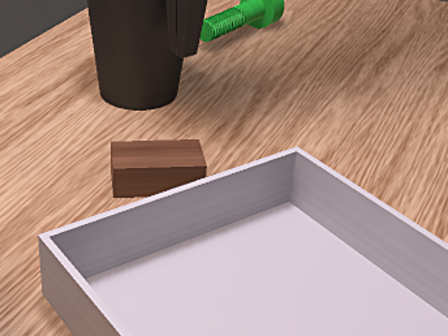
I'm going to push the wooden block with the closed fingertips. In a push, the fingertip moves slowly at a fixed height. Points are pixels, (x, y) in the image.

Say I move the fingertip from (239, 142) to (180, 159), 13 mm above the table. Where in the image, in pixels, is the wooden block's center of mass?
(156, 168)

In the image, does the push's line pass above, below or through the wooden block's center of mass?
Through it

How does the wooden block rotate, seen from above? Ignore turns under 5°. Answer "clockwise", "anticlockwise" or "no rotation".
no rotation
